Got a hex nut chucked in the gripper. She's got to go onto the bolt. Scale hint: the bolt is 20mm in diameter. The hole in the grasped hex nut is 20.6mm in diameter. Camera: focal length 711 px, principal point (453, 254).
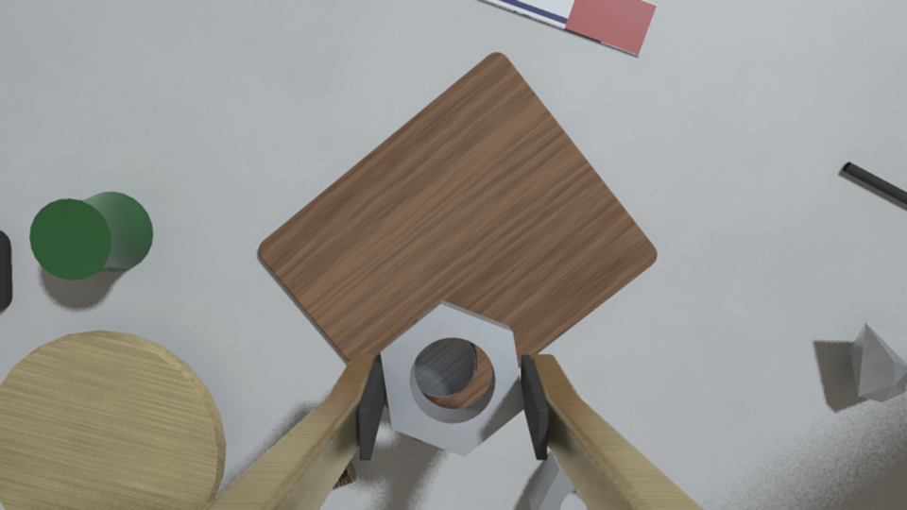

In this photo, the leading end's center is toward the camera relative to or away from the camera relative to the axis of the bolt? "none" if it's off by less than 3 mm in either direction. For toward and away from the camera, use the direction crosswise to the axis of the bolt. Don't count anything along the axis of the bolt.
none
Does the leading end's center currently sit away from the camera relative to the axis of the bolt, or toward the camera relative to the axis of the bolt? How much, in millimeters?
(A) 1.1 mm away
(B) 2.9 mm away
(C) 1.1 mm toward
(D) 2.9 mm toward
C
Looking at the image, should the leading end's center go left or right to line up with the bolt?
Left
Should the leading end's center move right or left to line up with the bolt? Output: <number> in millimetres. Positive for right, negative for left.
-3.2
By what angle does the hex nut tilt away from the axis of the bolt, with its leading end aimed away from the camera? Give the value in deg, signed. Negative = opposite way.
8
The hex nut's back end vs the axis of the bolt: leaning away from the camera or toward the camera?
Toward
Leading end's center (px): (453, 369)
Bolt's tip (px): (441, 364)
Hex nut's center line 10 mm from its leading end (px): (452, 375)
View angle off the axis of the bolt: 16 deg
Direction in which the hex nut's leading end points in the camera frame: [0.01, 0.01, 1.00]
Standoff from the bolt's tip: 8.6 mm
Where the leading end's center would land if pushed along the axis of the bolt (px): (453, 361)
